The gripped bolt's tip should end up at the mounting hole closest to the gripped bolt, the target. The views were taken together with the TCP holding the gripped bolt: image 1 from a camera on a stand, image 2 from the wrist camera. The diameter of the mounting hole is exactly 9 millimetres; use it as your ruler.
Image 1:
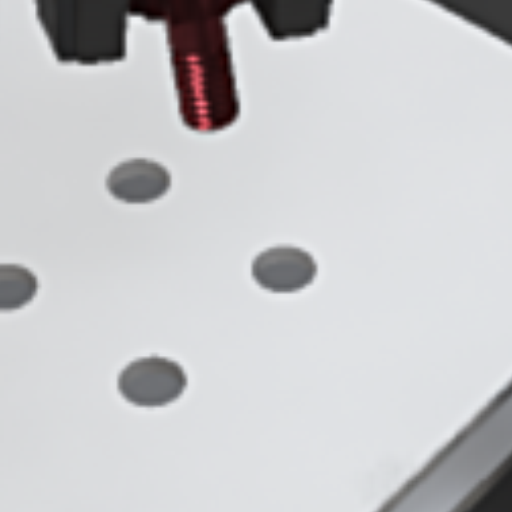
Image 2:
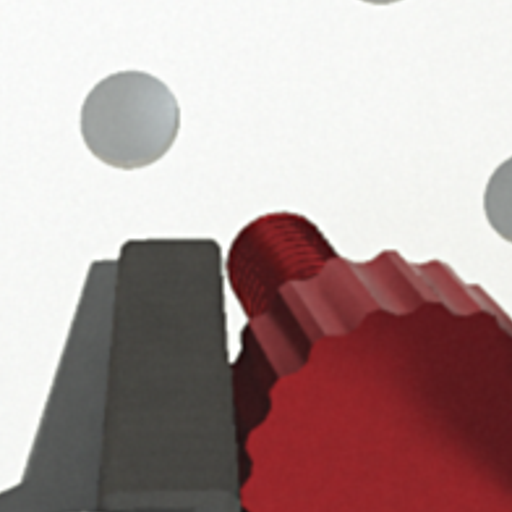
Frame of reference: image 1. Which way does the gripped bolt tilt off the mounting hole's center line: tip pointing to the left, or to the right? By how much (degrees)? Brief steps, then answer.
Tip at (210, 114)
10 mm back along its center line: (200, 55)
If it were straight, that would be at (208, 57)
The difference has a component of 7.4 px to the left
At about 7.85 px/mm, that's 7.4 / 7.85 = 0.9 mm
Its back end leans asin(0.9 / 10) = 5° that way, so its tip points to the right
=> right, 5°

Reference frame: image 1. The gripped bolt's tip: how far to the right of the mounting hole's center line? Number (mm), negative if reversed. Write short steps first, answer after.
Tip at (210, 114), mounting hole at (284, 269)
Gap along the axis ≈ 27.8 mm
Pushed straight in, it lands at (217, 260)
Its miss has a component of 66.8 px to the left
Scale that way ≈ 7.3 px/mm
Offset = 66.8 / 7.3 = 9.2 mm
=> -9.2

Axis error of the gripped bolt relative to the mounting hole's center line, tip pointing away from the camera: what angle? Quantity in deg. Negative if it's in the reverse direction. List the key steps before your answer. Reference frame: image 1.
Tip at (210, 114)
10 mm back along its center line: (200, 55)
If it were straight, that would be at (208, 57)
The difference has a component of 2.6 px further from the camera
At about 5.23 px/mm, that's 2.6 / 5.23 = 0.5 mm
Its back end leans asin(0.5 / 10) = 3° that way, so its tip points nearer to the camera
=> -3

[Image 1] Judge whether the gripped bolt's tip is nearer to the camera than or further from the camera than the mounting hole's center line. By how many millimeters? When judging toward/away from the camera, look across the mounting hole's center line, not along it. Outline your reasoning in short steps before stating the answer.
Image 1: tip at (210, 114), mounting hole at (284, 269)
Image 2: tip at (275, 260), mounting hole at (130, 120)
Let g be the gap along the axis, d the offset away from image 1's camera, and s the offset to the right in image 1
s ≈ -9.2 mm
In image 1 it looks 20.5 mm out along the axis: 0.69 g + 0.72 d + 0.01 s = 20.5
In image 2 it looks 6.3 mm across the axis (right is positive): -0.58 d - 0.82 s = 6.3
Solving: g = 27.6 mm, d = 2.1 mm
=> further, 2.1 mm
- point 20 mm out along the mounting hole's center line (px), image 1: (282, 165)
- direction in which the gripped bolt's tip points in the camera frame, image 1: [0.03, 0.72, 0.69]
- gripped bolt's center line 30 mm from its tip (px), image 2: (409, 464)
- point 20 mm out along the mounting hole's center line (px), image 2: (151, 178)
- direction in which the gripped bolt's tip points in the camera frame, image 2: [-0.22, -0.19, 0.96]
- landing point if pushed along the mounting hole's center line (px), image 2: (222, 165)

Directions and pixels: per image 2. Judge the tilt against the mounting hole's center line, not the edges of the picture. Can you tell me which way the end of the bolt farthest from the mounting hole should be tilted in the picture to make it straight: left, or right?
Left

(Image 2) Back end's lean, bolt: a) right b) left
a

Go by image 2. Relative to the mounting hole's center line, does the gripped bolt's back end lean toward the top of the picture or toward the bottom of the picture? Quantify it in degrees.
down, 4°

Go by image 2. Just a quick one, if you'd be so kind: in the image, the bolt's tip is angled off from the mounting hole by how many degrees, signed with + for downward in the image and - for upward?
-4°
